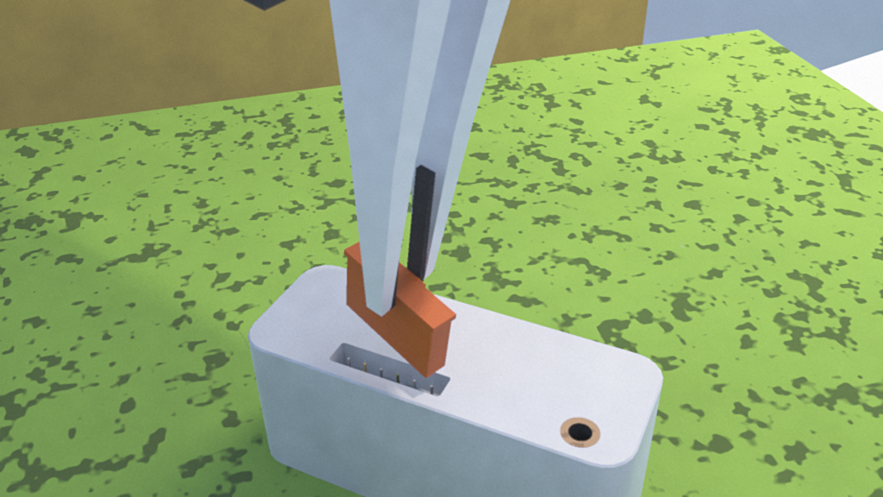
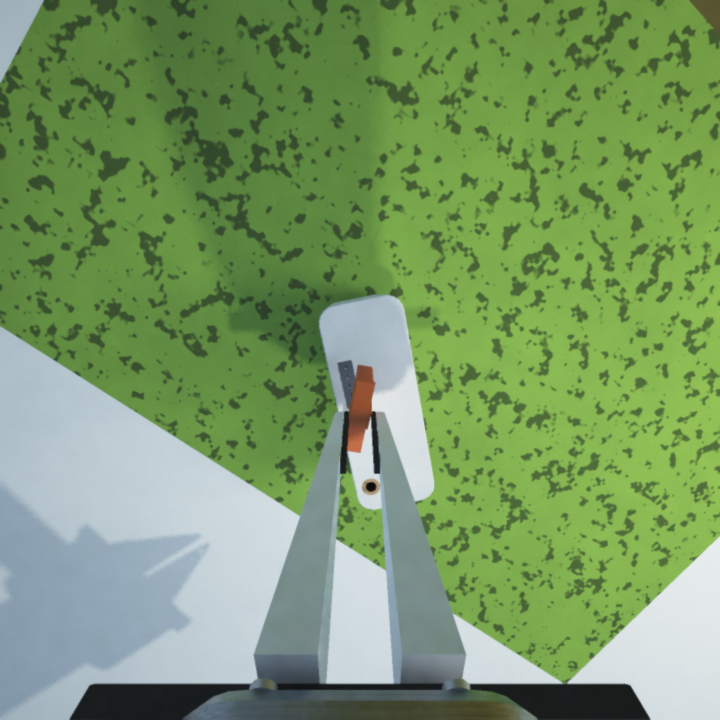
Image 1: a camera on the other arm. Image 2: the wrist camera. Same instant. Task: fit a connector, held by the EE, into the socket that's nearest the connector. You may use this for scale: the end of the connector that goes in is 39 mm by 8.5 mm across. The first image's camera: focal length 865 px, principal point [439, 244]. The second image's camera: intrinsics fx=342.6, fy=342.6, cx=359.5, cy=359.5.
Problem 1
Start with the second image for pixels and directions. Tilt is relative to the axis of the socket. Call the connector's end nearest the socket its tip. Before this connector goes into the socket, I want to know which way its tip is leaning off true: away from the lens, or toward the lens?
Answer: Toward the lens
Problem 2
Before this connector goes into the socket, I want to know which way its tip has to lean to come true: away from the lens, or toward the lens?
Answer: Away from the lens
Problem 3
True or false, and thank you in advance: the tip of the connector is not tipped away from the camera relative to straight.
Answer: True
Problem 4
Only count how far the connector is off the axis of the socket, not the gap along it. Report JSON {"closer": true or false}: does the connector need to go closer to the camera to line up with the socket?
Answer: {"closer": false}
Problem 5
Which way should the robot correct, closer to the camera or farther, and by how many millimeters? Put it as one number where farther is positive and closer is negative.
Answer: +0.6 mm
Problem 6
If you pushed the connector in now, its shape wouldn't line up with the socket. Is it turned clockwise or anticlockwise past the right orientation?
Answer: It's turned clockwise past it.
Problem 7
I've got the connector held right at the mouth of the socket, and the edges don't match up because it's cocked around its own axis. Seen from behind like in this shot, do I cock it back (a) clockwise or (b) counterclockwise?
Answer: b
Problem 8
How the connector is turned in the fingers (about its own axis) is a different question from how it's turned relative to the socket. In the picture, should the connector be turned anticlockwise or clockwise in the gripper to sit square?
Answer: anticlockwise
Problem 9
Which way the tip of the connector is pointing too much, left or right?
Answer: It points too much to the right.
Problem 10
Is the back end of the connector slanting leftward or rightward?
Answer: It slants leftward.
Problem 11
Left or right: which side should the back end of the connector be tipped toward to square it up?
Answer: Right
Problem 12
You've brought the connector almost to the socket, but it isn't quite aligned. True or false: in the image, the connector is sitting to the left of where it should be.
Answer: False
